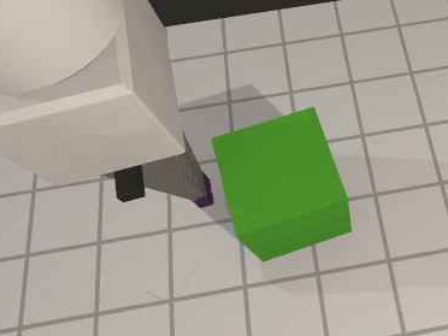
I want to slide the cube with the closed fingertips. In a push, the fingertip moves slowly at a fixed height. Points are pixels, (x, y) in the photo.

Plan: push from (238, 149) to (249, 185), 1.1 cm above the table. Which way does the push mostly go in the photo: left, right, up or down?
down

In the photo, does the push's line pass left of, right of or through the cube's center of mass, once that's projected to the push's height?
Left of it

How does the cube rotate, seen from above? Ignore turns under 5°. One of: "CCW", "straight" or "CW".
CCW
